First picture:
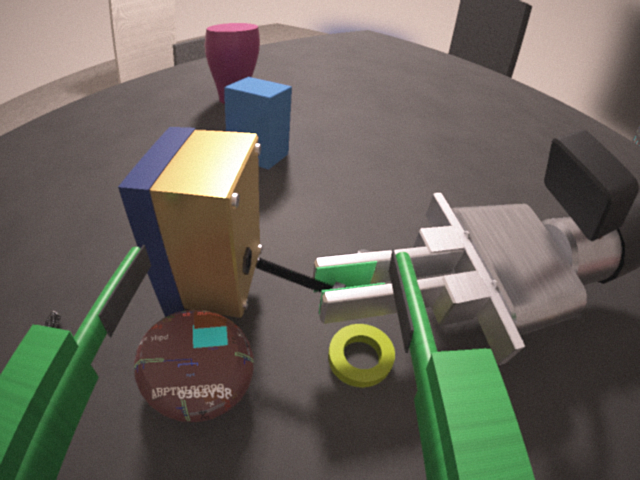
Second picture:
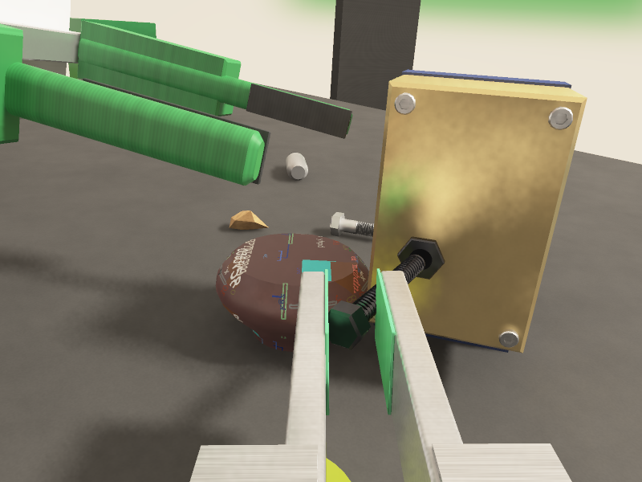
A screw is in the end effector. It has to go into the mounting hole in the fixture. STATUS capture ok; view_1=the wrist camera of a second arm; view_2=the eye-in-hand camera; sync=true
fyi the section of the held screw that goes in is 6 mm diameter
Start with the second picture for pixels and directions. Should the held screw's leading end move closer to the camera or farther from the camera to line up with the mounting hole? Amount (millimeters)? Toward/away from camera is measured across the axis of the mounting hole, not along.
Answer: 0.6 mm farther
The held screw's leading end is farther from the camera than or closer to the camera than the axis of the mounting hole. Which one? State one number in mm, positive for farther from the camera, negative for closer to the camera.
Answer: -0.6
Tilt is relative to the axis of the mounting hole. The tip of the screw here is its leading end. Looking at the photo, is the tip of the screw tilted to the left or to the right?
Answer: To the right.
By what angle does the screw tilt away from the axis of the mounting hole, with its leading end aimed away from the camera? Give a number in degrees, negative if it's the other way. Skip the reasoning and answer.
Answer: -3
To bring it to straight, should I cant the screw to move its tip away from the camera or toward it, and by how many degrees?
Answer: Tip away from the camera, 3°
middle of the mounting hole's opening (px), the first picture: (249, 261)
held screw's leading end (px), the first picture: (258, 262)
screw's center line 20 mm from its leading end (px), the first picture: (295, 277)
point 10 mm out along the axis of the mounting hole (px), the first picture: (269, 264)
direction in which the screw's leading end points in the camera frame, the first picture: [-0.93, -0.33, 0.19]
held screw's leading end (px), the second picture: (416, 263)
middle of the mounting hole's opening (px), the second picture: (420, 259)
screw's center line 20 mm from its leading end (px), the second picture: (386, 289)
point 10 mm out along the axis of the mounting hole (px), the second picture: (416, 272)
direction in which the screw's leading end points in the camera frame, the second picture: [0.54, -0.31, 0.78]
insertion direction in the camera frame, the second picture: [0.28, -0.35, 0.89]
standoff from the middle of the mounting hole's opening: 4.7 mm
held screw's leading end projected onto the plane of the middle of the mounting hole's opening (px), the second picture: (418, 257)
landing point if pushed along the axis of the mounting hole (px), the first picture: (248, 261)
